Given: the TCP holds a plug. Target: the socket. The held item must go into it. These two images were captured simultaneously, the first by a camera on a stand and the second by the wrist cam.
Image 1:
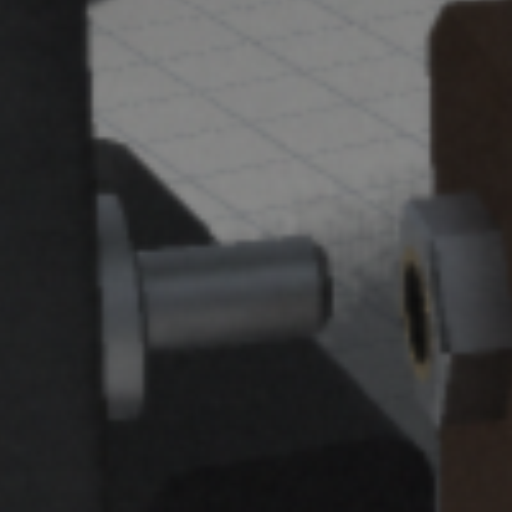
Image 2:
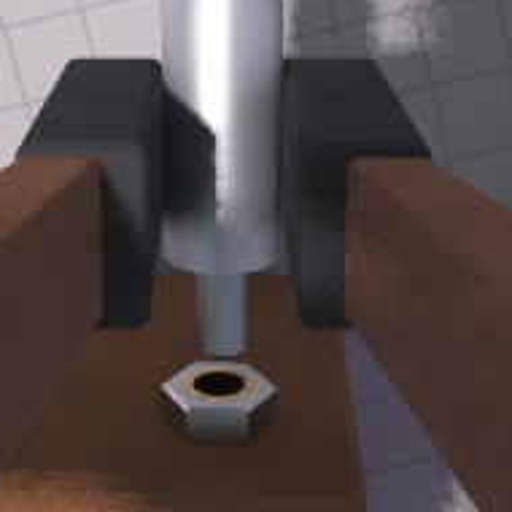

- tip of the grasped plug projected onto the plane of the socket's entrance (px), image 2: (221, 393)
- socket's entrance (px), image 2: (218, 384)

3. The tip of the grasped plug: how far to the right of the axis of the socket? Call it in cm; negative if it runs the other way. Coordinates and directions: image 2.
0.03

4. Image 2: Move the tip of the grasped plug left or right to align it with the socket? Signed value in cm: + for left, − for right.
0.03
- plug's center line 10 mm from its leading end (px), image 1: (142, 303)
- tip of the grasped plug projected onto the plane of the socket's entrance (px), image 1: (414, 274)

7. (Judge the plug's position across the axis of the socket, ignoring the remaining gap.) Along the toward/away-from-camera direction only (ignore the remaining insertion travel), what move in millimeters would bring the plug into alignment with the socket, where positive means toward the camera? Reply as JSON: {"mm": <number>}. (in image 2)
{"mm": -2.2}

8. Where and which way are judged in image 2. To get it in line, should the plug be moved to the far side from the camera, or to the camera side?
To the far side from the camera, 2.2 mm.

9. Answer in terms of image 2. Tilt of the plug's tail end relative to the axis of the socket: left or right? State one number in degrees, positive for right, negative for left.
0
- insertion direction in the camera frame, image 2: [0.00, 0.98, 0.22]
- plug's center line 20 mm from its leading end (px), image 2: (221, 168)
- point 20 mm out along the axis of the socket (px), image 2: (219, 207)
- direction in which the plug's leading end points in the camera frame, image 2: [0.00, 0.98, 0.22]
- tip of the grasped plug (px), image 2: (221, 351)
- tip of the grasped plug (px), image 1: (325, 283)
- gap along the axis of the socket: 0.49 cm
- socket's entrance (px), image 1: (416, 313)
